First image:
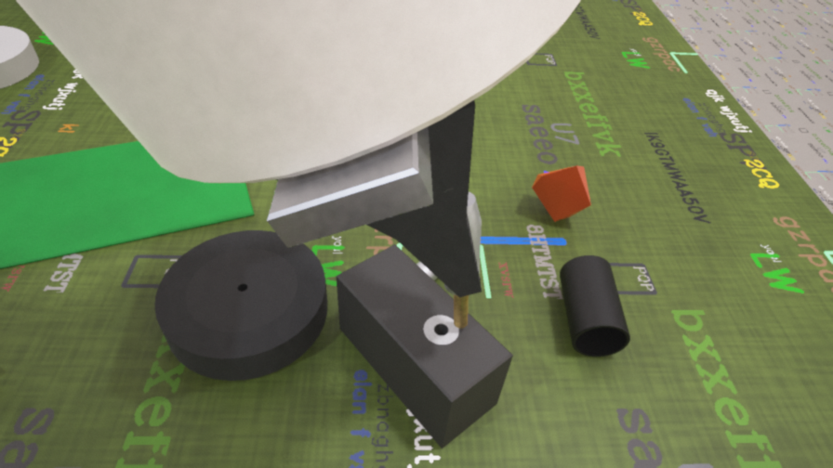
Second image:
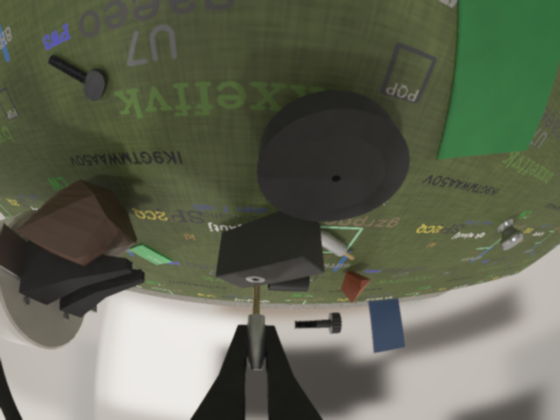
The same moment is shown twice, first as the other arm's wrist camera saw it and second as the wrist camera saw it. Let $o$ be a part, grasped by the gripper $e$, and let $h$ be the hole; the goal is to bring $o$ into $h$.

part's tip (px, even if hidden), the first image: (460, 324)
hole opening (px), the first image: (441, 329)
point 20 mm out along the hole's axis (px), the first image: (448, 285)
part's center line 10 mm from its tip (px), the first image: (461, 302)
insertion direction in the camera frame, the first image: [-0.06, 0.71, 0.70]
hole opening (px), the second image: (255, 279)
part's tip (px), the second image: (256, 285)
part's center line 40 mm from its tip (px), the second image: (256, 356)
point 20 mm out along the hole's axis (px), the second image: (253, 315)
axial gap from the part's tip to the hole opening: 2 mm
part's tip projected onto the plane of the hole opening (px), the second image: (256, 282)
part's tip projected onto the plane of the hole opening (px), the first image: (459, 327)
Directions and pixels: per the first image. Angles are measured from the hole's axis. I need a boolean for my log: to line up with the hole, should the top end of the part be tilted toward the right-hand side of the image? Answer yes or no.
yes
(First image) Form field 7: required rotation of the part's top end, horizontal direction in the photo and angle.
Right, 6°
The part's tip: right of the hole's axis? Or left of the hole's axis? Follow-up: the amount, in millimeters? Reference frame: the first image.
right, 5 mm
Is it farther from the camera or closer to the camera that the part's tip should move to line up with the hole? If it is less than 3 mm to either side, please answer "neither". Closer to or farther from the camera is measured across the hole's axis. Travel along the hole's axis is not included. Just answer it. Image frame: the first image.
neither
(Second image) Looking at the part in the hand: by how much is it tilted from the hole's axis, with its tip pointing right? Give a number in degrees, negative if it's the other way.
-1
